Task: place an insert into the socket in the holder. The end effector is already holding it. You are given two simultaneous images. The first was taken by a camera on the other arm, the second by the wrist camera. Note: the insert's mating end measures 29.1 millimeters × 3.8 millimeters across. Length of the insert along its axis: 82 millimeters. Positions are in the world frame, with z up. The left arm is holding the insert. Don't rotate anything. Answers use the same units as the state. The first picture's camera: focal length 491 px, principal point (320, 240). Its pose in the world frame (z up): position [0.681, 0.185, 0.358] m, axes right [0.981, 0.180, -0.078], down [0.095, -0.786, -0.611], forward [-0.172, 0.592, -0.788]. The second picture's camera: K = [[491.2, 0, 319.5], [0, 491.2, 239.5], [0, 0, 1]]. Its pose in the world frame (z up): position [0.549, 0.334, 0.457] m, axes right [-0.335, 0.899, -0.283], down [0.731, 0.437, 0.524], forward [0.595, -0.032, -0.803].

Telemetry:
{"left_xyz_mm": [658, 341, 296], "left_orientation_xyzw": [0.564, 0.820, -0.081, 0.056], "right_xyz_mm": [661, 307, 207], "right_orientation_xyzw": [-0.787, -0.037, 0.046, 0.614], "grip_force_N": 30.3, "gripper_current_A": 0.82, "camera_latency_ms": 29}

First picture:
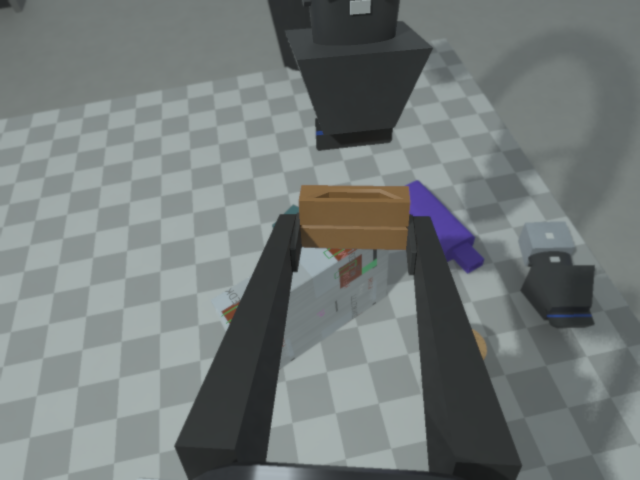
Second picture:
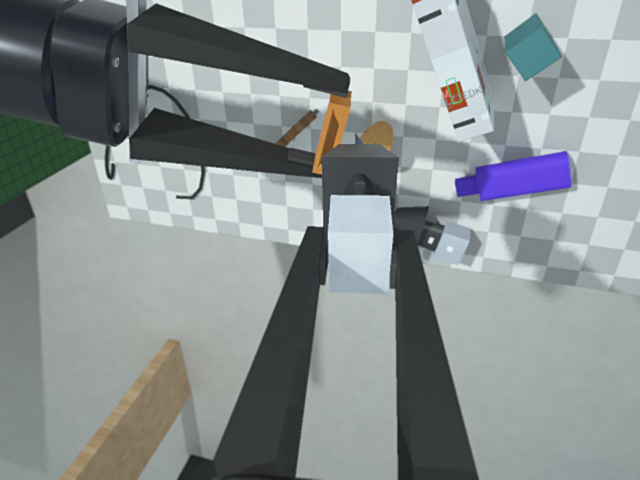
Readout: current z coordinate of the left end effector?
296 mm

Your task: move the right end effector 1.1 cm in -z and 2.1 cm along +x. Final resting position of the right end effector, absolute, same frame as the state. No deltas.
[682, 307, 196]

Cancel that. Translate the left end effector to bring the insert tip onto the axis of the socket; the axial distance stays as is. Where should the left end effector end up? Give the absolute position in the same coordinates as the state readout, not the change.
[661, 327, 299]
